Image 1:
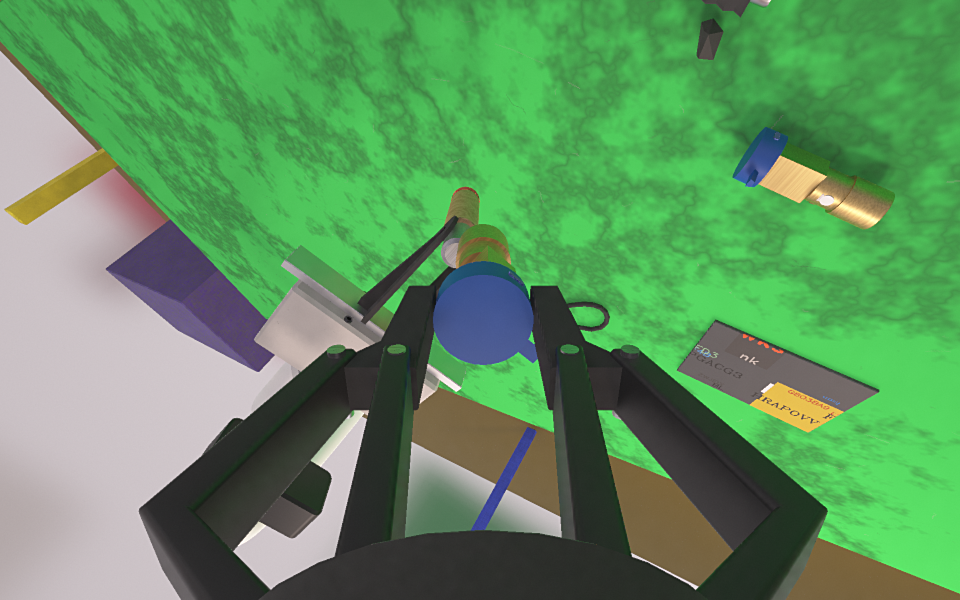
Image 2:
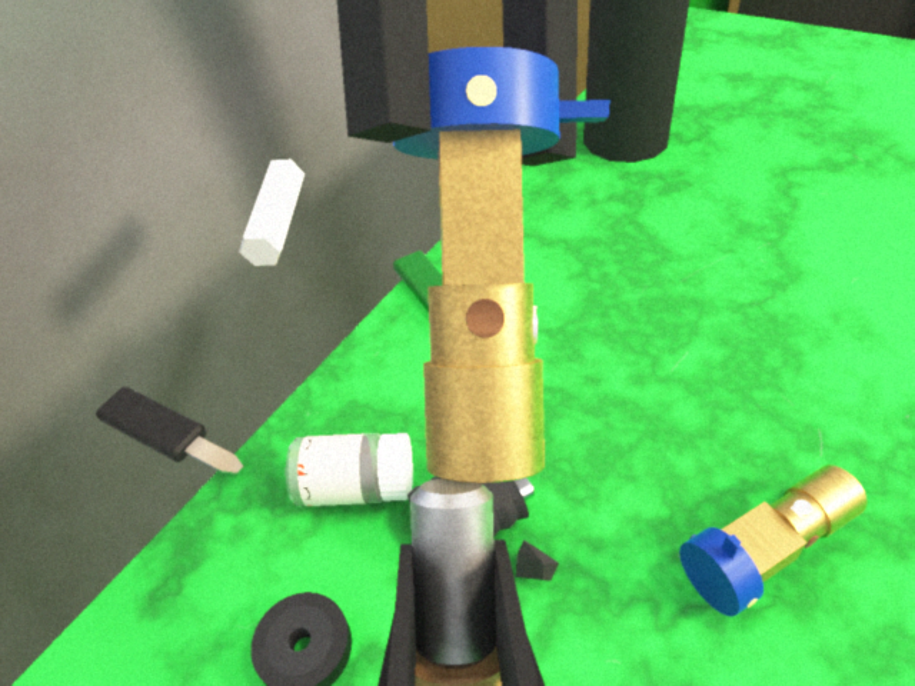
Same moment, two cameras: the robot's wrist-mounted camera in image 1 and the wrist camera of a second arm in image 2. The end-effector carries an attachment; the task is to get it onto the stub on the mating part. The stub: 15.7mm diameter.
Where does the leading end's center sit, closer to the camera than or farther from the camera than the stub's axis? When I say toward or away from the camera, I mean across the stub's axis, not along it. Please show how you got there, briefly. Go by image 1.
Image 1: leading end at [483, 248], stub at [456, 254]
Image 2: leading end at [485, 467], stub at [451, 485]
Let g be the gap along the axis, d the offset away from image 1's camera, and s the offset to the right in image 1
s ≈ 12.5 mm
In image 1 it looks -5.0 mm out along the axis: 0.32 g + 0.94 d - 0.08 s = -5.0
In image 2 it looks 3.5 mm out along the axis: 0.96 g - 0.21 d + 0.16 s = 3.5
Solving: g = 0.6 mm, d = -4.5 mm
Final answer: Closer
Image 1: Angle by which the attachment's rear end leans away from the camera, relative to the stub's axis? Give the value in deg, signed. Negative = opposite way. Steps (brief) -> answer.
If it were straight, the attachment would be seen about 18° from end-on
It's seen about 18° from end-on
Its rear end leans 18 - 18 = 0°
Final answer: 0
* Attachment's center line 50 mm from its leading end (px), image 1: [483, 288]
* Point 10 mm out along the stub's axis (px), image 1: [455, 261]
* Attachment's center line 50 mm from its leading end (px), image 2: [478, 223]
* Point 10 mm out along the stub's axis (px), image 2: [449, 433]
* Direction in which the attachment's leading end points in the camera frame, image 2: [0.03, 1.00, 0.07]
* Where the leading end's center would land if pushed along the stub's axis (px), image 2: [485, 469]
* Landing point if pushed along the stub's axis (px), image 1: [483, 248]
